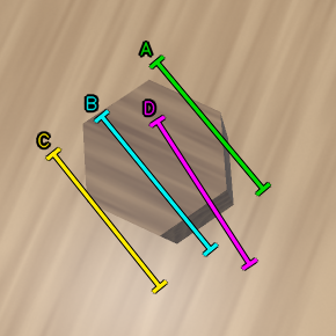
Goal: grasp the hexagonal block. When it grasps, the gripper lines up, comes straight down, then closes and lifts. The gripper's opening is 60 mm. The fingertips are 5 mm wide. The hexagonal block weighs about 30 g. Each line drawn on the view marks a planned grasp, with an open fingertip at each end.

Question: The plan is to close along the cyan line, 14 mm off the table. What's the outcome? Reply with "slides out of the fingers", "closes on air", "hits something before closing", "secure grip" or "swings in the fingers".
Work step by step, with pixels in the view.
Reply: Open fingertips: (101, 116) and (210, 249)
Way in: clear.
The fingers overlap it by 17 mm from their tips.
Width at the pads: 43 mm
Once gripped, the pads press on it head-on.
Weight: about 30 g
Center of mass: (163, 167), 6 mm horizontally from the middle of where it's gripped
The pads can hold that.
Answer: secure grip
